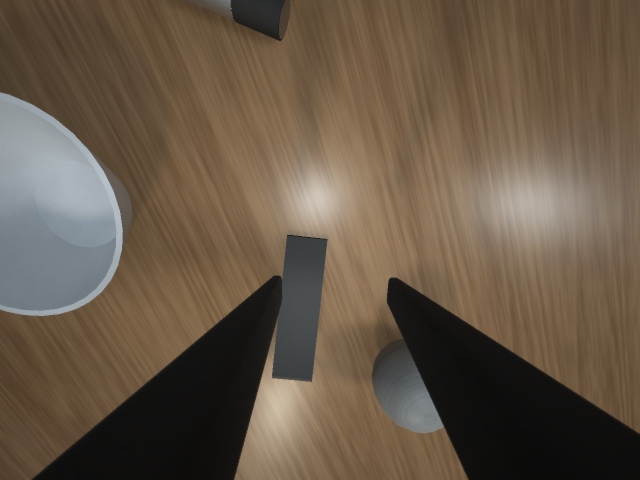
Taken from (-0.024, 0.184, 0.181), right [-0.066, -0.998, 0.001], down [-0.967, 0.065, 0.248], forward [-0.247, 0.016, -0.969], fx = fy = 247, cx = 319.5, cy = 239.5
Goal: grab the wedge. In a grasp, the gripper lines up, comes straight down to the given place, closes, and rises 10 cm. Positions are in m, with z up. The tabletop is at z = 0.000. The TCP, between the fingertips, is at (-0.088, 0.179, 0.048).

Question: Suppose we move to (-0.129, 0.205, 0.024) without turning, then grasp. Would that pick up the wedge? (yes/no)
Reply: no
